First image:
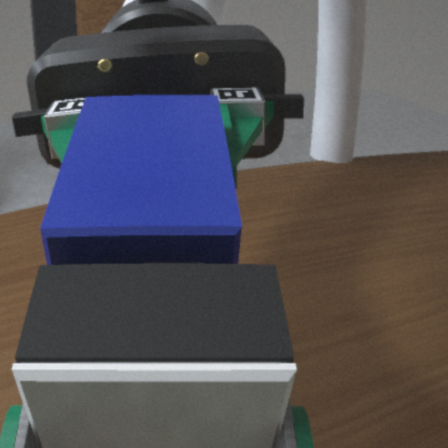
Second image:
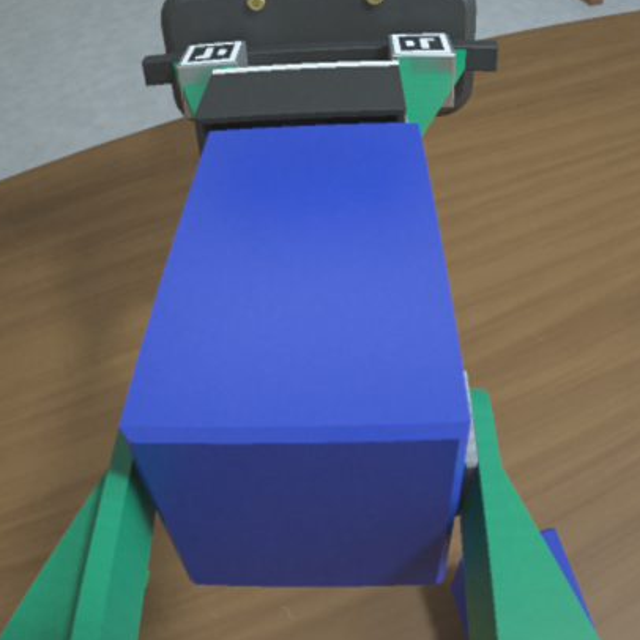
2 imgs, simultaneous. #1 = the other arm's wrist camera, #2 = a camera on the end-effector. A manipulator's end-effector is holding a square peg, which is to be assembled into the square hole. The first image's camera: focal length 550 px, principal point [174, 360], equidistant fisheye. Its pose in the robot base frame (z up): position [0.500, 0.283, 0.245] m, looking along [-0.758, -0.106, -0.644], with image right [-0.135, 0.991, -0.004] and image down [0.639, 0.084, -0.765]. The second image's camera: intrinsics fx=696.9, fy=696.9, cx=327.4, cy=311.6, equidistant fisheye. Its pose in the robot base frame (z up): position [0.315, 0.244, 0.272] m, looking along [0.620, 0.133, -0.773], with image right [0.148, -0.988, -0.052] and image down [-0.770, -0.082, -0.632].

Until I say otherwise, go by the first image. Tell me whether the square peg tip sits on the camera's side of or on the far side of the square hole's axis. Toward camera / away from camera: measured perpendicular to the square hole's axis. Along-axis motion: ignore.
Camera's side
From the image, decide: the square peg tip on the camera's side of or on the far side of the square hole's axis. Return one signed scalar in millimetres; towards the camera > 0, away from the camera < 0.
2.8
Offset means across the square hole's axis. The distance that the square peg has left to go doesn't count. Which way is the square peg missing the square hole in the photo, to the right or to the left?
It's missing it to the left.
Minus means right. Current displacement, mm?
3.4 mm
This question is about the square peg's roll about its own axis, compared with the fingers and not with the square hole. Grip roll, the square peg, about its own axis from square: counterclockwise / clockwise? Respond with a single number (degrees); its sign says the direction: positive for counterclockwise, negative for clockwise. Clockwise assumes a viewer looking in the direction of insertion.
4
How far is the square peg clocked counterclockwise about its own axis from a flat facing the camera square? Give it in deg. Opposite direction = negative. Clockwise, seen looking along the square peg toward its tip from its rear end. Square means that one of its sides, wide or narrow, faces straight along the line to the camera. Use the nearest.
-5
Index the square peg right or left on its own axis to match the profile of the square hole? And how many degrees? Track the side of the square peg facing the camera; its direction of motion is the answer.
0 degrees
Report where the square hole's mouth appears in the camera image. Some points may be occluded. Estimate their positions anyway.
[159, 343]
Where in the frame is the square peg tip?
[143, 305]
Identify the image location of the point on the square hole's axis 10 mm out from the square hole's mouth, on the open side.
[159, 308]
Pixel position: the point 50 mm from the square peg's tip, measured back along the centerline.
[150, 179]
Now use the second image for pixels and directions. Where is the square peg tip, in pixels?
[319, 208]
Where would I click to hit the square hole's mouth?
[305, 200]
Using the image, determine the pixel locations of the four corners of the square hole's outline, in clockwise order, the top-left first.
[202, 124], [398, 115], [397, 269], [228, 274]
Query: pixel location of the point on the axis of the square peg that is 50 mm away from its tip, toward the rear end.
[309, 414]
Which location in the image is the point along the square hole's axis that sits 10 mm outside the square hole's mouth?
[303, 229]
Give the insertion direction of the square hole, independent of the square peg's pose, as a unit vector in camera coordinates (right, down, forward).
[0.02, -0.67, 0.74]
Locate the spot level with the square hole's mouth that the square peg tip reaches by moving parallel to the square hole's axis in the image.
[320, 187]
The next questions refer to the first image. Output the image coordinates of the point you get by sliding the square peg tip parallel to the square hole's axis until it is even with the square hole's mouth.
[141, 332]
